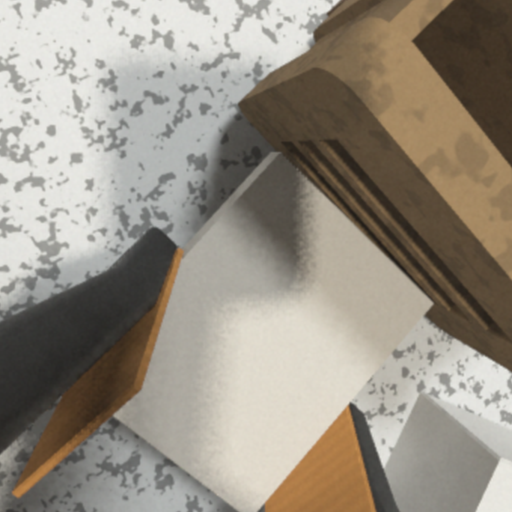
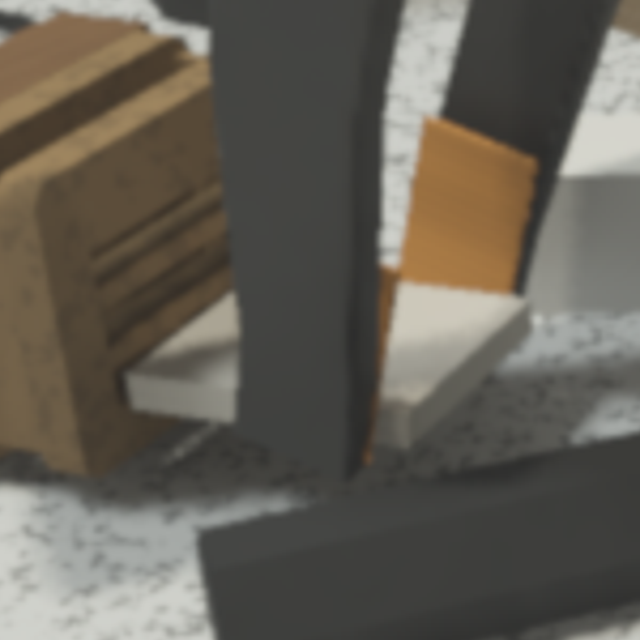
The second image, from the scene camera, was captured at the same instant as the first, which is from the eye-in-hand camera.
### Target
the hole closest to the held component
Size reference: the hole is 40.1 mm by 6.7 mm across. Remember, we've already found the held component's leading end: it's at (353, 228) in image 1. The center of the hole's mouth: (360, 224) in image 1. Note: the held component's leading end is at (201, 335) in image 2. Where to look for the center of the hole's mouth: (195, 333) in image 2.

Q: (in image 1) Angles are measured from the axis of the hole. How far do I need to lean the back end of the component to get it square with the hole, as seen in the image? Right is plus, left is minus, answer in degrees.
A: -3.0°
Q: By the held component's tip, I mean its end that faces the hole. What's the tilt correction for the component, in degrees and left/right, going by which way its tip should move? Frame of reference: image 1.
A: 3.0° right
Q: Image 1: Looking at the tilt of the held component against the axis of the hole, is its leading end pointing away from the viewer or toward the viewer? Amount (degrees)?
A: 1.3° toward
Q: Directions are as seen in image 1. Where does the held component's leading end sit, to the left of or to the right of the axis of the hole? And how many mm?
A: 0 mm
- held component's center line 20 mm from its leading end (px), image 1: (278, 313)
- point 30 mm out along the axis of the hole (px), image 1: (239, 347)
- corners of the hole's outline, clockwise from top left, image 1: (280, 141), (291, 141), (438, 305), (418, 295)
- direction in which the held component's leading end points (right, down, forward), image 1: [0.67, -0.74, 0.09]
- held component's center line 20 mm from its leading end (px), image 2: (308, 349)
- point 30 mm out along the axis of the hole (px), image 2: (352, 359)
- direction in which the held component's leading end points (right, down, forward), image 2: [-0.94, -0.10, 0.32]
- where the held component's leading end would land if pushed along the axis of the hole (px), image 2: (194, 333)
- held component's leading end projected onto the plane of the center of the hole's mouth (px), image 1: (358, 223)
